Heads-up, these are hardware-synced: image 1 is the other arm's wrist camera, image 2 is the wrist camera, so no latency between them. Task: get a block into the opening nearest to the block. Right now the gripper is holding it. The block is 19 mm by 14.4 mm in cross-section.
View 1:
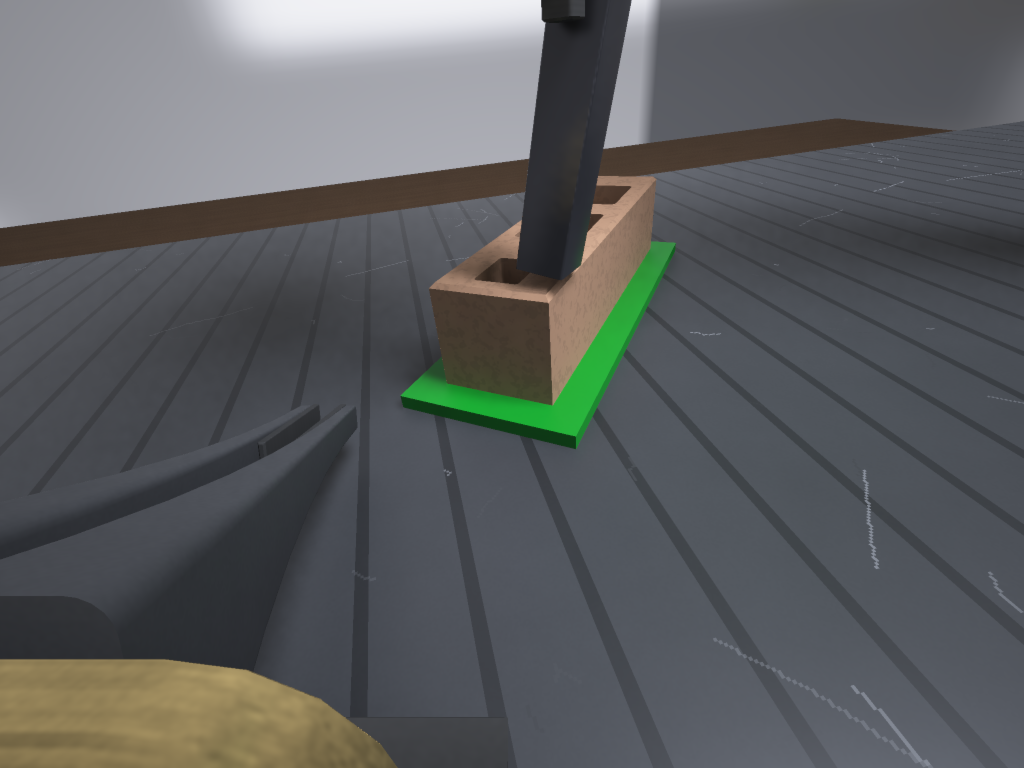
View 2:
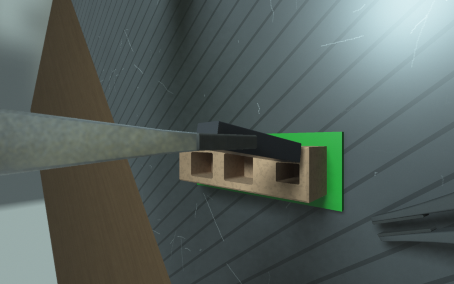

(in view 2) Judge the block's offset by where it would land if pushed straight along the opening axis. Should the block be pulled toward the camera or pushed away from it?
pushed

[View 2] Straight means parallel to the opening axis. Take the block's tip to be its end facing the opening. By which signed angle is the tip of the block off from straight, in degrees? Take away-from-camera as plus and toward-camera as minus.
-6°

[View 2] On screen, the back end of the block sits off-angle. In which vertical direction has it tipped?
Up

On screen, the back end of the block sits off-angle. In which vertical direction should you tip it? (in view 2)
Down

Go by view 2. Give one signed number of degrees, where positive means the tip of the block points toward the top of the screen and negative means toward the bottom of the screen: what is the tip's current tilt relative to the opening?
-10

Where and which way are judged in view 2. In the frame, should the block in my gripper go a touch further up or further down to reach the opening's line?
down

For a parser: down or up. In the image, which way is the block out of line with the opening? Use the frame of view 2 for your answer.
up

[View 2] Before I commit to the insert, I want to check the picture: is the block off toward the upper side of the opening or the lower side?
It's off toward the upper side in the picture.
